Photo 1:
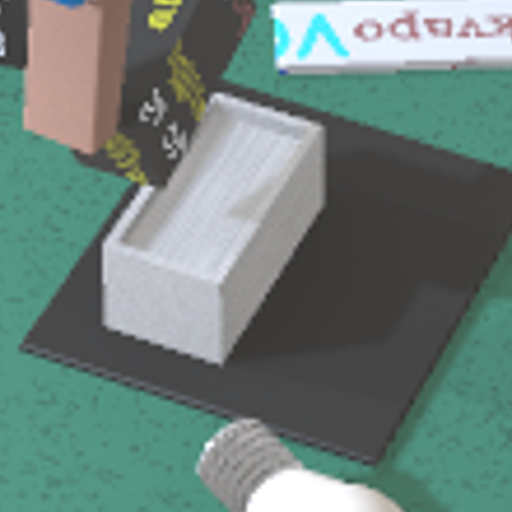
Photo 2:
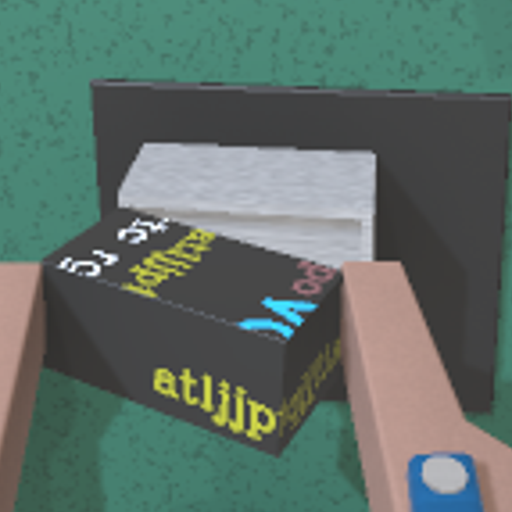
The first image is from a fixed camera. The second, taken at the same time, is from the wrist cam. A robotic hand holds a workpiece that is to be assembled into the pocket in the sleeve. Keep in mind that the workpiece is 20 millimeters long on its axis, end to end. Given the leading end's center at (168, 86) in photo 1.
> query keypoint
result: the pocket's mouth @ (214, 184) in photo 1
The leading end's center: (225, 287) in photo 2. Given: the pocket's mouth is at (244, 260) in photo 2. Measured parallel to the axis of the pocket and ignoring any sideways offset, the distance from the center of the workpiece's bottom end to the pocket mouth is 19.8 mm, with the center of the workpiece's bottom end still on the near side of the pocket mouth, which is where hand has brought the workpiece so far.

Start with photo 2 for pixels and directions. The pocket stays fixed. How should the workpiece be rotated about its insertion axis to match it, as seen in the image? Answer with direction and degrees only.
counterclockwise 2 degrees

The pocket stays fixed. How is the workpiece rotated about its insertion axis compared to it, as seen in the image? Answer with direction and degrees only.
clockwise 2 degrees

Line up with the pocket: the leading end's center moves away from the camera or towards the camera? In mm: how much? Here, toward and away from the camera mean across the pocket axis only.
7.8 mm away

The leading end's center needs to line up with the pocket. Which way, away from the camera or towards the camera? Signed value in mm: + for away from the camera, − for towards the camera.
7.8

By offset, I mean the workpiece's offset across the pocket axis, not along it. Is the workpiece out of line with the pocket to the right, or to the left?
left

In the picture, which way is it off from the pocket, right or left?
left

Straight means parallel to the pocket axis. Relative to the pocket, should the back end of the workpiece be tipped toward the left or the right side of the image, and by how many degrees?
Toward the right side, 20 degrees

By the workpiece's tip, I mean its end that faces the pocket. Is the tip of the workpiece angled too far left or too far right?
Too far right

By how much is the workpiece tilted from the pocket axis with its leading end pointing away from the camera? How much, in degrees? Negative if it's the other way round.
1
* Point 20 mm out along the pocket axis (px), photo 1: (212, 99)
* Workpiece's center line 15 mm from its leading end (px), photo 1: (145, 39)
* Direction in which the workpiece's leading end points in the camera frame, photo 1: [0.13, 0.45, 0.88]
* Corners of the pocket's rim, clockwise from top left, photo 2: (129, 206), (361, 219), (359, 314), (135, 298)
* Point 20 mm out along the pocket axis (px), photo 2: (225, 334)
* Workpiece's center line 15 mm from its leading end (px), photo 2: (173, 336)
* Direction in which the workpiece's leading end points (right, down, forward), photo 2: [0.47, -0.19, 0.86]
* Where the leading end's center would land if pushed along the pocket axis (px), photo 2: (244, 217)
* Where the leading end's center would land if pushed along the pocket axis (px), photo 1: (171, 170)

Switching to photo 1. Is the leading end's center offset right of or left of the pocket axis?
Left

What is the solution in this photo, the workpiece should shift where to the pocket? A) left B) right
B
